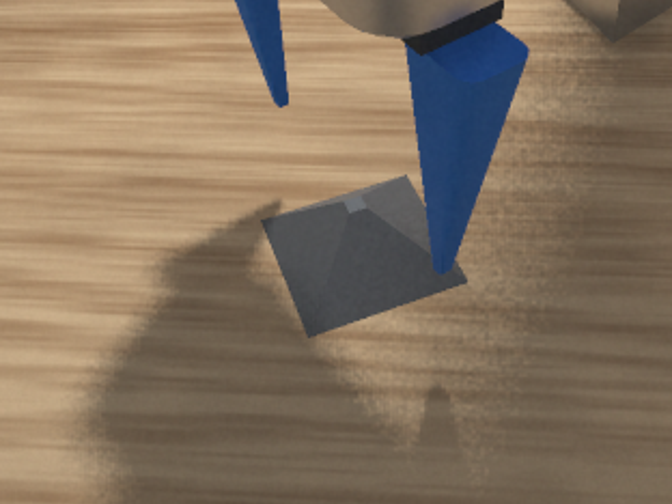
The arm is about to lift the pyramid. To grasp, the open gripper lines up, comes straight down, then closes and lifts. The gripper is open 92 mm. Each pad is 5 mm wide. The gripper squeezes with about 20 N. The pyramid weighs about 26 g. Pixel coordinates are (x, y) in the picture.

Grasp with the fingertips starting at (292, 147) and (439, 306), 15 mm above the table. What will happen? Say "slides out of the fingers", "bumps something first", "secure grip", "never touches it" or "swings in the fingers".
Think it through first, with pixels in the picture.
Way in: clear.
The fingers overlap it by 8 mm from their tips.
They meet a corner or a slope.
That's too steep for friction to hold.
Answer: slides out of the fingers
